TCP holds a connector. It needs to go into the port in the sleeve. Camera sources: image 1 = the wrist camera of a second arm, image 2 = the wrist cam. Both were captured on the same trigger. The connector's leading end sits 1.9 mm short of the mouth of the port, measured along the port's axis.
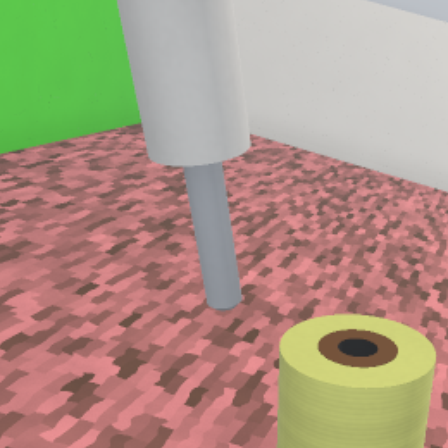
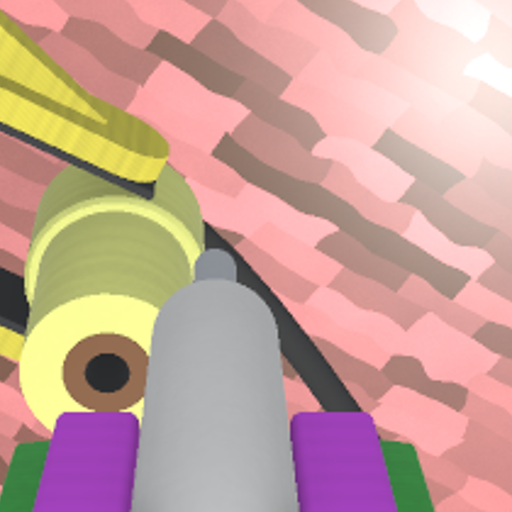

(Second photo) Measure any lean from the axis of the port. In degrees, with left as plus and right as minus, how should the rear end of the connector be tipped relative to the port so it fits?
-2°

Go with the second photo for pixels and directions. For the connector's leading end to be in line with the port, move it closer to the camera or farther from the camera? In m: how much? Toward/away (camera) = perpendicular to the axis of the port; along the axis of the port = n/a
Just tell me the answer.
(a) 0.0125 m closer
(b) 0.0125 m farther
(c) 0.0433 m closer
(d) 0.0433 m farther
b

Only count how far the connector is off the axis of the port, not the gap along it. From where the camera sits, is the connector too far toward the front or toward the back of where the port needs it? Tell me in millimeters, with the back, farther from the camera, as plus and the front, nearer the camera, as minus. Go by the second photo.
-12.5 mm

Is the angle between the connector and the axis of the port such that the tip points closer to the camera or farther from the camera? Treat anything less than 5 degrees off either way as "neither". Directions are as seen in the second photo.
farther

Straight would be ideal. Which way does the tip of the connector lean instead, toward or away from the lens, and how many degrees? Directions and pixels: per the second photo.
Away from the lens, 8°
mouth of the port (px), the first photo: (357, 347)
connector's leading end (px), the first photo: (225, 304)
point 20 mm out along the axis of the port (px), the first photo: (372, 165)
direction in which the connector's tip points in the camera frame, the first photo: [0.06, 0.84, 0.54]
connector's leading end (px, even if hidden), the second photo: (214, 267)
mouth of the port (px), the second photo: (107, 373)
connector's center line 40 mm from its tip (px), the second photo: (215, 466)
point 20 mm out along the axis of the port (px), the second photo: (96, 499)
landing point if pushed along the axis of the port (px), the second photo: (214, 258)
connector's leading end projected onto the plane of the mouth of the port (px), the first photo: (225, 319)
